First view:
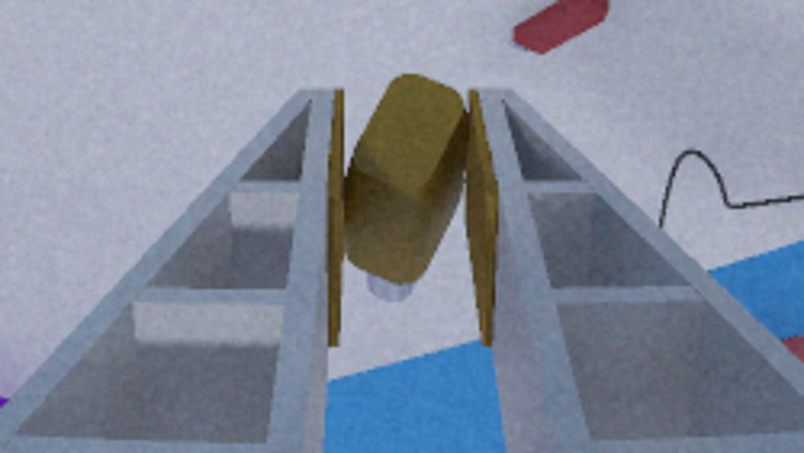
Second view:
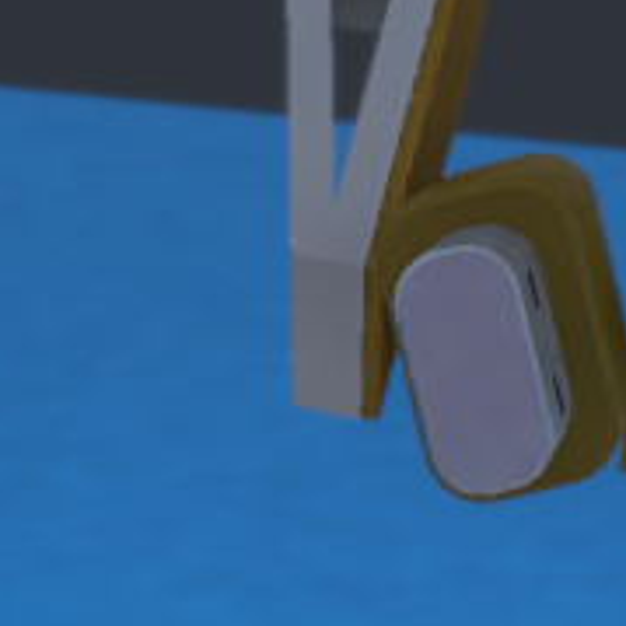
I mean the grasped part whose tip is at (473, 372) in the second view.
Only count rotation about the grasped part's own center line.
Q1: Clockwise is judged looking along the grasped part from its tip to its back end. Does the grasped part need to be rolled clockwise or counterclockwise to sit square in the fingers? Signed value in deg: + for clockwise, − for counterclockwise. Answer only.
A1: 25
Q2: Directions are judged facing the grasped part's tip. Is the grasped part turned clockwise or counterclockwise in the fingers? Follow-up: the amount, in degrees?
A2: Counterclockwise, 25 degrees
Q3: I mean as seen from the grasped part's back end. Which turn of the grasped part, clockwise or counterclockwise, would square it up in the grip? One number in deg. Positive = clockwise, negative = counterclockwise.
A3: -25
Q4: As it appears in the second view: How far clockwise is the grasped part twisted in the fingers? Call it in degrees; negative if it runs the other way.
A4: -25
